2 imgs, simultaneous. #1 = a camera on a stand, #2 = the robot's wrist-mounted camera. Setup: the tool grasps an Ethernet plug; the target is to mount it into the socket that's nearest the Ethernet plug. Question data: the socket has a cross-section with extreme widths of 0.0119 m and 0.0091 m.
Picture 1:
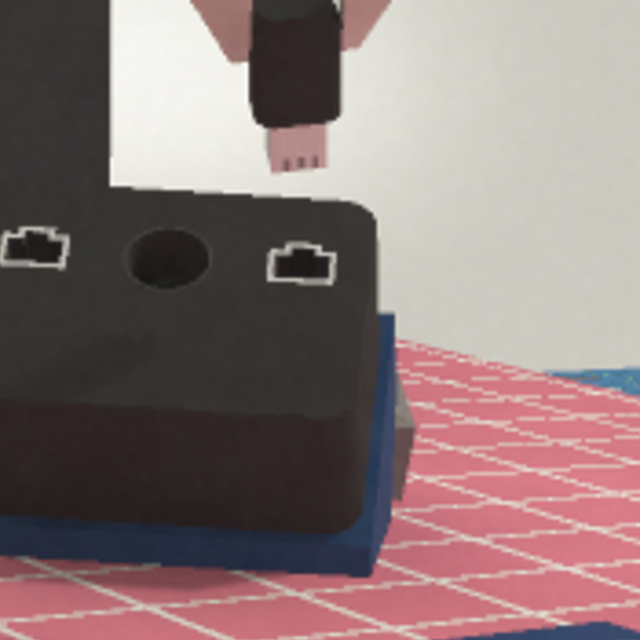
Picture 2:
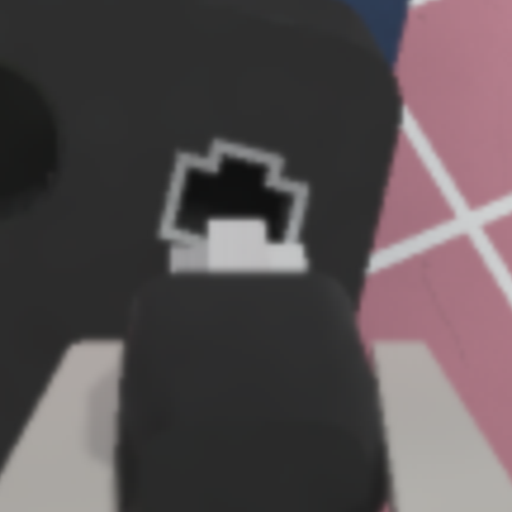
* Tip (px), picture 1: (296, 159)
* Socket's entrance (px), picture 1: (301, 267)
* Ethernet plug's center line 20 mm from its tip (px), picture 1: (295, 88)
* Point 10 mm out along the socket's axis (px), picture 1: (299, 233)
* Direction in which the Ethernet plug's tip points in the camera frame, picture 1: [-0.09, 0.51, 0.85]
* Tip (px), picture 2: (237, 281)
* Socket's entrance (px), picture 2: (234, 211)
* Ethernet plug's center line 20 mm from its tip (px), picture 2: (244, 364)
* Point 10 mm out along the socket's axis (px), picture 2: (234, 234)
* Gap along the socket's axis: 30 mm
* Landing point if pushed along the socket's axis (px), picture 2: (236, 203)
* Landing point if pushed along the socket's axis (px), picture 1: (302, 264)
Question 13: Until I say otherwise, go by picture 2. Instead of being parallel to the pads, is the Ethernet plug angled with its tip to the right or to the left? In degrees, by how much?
1.1° left
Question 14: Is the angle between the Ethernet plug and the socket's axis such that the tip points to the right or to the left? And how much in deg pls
1.2° left
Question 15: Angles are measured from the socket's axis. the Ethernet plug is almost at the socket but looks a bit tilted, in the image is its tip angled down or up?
its tip is angled up.
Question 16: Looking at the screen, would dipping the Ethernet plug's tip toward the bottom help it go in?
Yes
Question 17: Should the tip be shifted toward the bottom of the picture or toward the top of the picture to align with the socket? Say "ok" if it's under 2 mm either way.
ok
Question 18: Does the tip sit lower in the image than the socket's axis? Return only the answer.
No
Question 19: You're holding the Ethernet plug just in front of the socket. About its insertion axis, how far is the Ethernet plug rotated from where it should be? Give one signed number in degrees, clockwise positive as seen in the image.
-15.2°
